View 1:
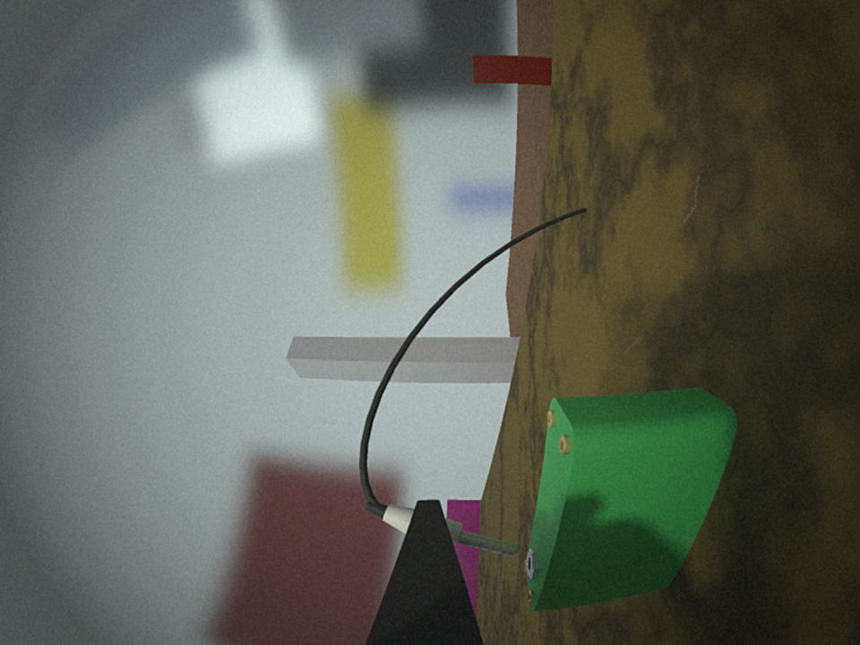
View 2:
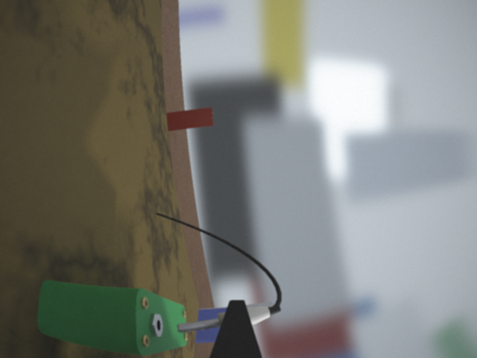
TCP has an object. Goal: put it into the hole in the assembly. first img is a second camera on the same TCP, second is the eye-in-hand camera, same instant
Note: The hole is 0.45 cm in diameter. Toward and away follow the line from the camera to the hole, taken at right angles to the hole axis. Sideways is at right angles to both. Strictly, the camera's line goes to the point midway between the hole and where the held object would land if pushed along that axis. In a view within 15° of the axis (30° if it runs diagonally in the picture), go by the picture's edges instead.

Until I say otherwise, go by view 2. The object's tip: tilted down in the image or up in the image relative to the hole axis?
down
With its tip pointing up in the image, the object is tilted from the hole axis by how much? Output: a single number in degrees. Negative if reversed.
-7
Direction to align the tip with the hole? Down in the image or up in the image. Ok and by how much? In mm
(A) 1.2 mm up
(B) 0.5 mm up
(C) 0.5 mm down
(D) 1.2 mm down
A
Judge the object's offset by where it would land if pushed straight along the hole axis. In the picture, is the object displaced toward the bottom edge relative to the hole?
Yes
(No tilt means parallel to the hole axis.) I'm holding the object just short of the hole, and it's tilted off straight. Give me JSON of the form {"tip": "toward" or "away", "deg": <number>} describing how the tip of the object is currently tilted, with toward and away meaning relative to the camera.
{"tip": "toward", "deg": 15}
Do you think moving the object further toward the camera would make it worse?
No
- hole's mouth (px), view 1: (529, 563)
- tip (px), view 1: (516, 550)
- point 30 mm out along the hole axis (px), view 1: (432, 563)
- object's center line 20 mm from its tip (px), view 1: (451, 534)
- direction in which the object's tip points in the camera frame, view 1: [0.95, 0.27, -0.18]
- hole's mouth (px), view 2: (158, 325)
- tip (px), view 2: (177, 328)
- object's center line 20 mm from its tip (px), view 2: (224, 321)
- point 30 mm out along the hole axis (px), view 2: (237, 322)
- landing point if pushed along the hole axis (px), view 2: (165, 328)
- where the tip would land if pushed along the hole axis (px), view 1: (533, 549)
